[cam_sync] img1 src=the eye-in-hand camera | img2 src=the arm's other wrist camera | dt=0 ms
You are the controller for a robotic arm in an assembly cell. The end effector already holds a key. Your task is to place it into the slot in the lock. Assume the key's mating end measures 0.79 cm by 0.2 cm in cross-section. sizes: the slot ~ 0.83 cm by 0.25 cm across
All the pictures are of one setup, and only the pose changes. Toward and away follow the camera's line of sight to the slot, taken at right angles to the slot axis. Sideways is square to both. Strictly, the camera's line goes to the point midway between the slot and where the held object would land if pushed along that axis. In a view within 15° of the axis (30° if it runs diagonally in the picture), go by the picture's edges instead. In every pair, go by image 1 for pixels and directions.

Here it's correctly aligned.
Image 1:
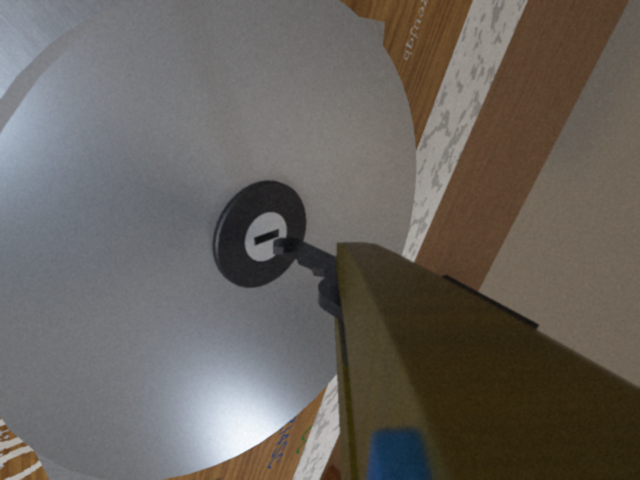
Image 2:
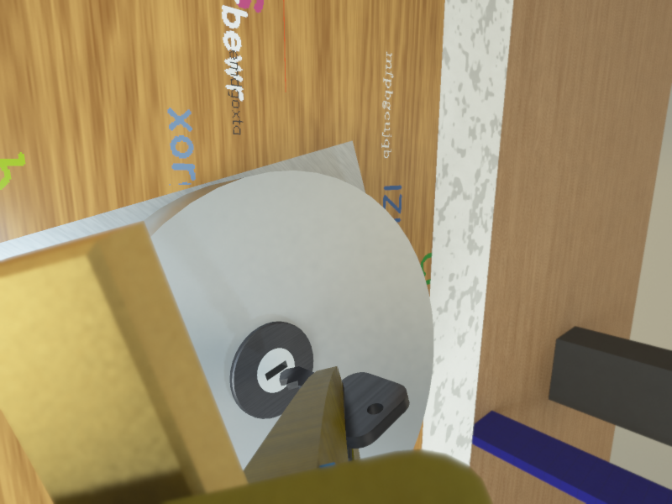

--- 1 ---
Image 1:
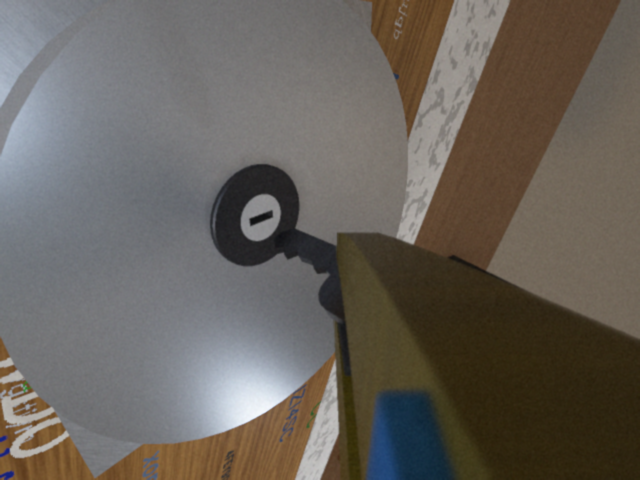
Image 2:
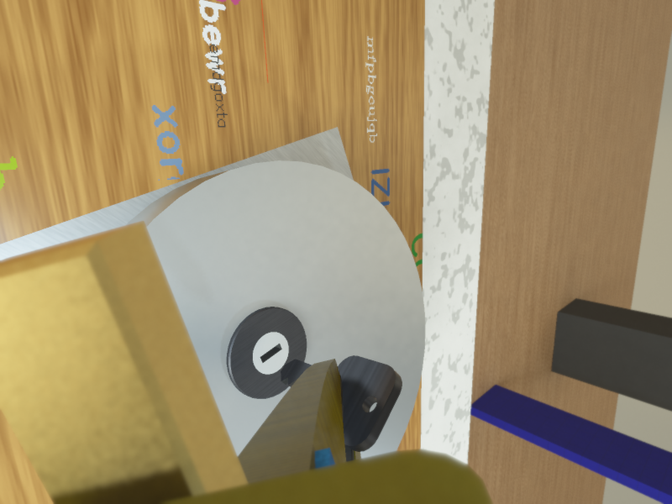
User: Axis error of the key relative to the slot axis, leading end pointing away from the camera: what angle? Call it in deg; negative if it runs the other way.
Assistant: 2

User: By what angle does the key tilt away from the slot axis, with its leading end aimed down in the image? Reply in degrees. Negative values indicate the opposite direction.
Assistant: 1

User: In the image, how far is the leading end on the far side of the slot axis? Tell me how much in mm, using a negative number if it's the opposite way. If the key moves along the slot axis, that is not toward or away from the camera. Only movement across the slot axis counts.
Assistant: -1

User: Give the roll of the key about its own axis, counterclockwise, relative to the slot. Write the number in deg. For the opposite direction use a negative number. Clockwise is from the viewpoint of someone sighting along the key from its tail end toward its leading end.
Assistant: 25
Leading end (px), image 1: (278, 237)
